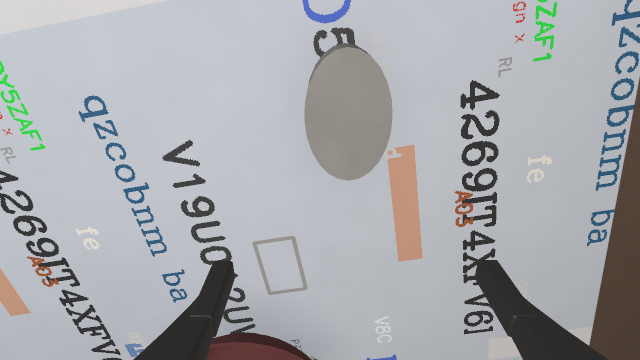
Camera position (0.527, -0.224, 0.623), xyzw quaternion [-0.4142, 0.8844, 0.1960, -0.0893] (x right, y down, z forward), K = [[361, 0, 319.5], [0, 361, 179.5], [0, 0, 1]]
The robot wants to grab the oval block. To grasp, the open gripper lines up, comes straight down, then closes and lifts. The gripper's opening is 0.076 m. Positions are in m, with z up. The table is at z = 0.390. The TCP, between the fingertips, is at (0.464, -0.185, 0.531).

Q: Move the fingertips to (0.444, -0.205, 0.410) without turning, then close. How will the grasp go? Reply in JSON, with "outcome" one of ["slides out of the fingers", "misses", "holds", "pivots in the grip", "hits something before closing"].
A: {"outcome": "hits something before closing"}

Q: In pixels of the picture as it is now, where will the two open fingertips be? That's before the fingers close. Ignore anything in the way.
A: (321, 147) and (444, 147)

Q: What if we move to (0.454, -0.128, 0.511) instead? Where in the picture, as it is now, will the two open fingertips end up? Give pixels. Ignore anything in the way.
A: (166, 322) and (348, 321)

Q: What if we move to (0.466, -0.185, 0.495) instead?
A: (250, 207) and (437, 206)

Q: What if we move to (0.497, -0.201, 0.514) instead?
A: (205, 143) and (445, 142)

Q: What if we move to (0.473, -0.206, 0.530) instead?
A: (262, 207) and (520, 206)

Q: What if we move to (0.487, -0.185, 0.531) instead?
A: (176, 219) and (434, 218)
